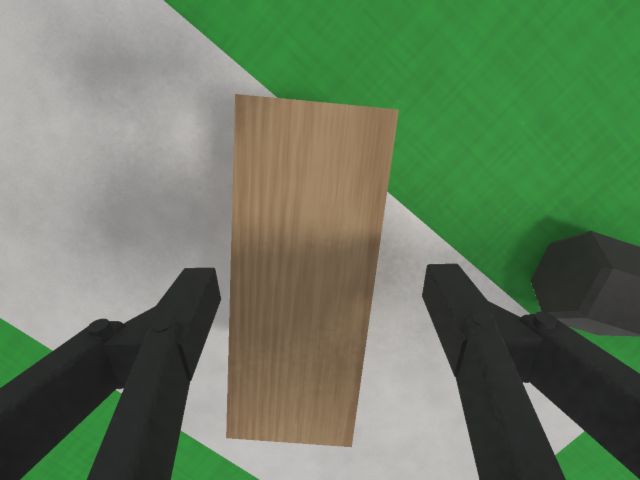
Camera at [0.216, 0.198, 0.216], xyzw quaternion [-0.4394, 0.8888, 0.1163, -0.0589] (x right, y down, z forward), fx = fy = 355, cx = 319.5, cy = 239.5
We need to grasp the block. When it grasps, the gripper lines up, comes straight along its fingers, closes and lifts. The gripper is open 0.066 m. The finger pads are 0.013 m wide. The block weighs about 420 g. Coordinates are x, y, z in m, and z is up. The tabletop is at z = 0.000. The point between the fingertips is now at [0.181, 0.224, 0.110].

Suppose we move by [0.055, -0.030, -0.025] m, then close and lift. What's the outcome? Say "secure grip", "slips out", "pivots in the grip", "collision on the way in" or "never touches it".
slips out

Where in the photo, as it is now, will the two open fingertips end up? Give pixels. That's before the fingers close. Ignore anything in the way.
[198, 87] and [389, 84]

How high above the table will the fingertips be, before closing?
0.084 m
